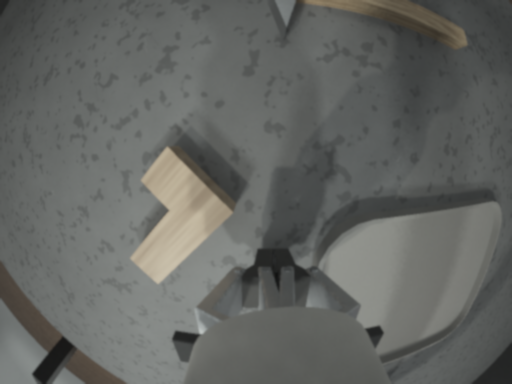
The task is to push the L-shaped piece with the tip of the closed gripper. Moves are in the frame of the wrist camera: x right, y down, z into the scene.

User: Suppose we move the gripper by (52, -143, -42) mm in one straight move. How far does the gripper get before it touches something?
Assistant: All the way
